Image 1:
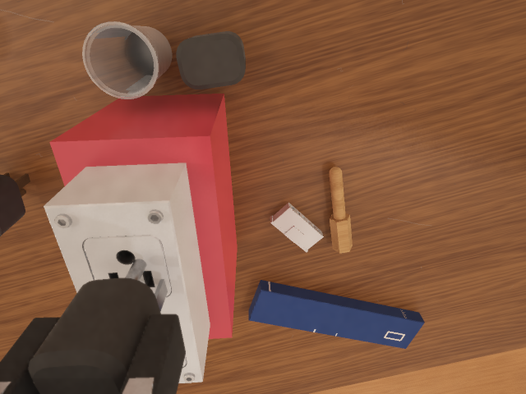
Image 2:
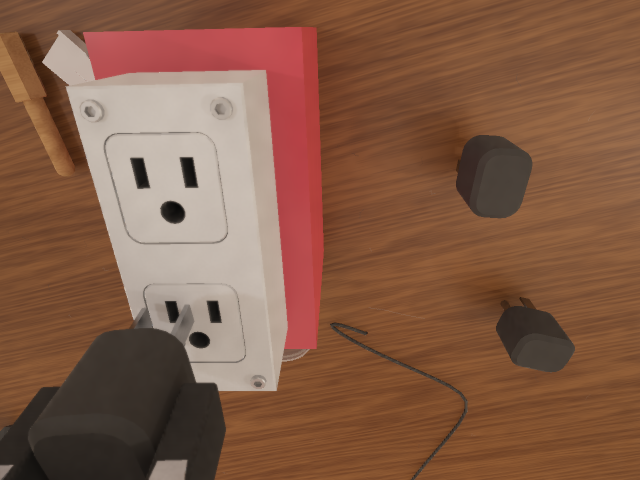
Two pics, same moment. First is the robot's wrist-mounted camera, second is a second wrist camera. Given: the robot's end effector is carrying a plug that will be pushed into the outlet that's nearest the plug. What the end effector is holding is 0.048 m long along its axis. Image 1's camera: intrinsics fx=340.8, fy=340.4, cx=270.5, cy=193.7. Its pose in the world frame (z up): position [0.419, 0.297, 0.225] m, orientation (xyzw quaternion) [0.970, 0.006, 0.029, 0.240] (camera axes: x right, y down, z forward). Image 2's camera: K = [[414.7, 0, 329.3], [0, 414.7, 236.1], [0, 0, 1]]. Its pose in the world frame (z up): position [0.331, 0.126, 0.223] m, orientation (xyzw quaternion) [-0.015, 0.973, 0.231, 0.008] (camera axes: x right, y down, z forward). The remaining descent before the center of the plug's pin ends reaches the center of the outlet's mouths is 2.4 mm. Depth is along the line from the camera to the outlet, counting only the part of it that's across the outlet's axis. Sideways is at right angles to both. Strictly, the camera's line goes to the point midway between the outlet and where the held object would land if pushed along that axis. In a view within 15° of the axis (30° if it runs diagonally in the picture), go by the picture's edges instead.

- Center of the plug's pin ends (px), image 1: (144, 275)
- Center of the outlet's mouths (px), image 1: (129, 269)
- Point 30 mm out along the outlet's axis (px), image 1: (97, 335)
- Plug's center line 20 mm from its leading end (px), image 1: (124, 317)
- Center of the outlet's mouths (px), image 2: (196, 325)
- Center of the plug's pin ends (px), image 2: (173, 327)
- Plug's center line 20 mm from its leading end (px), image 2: (148, 377)
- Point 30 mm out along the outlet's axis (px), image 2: (158, 403)
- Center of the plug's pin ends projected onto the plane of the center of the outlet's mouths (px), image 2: (176, 322)
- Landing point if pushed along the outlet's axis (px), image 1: (146, 271)
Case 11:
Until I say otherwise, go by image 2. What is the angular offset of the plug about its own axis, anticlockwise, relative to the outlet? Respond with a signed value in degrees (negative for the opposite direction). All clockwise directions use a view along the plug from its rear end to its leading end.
3.4
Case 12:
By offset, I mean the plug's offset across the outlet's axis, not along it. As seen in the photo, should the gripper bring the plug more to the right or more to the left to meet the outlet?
It should bring it more to the right.
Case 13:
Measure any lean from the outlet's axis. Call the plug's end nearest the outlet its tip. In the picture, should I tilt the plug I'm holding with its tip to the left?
No
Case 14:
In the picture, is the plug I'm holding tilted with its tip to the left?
Yes
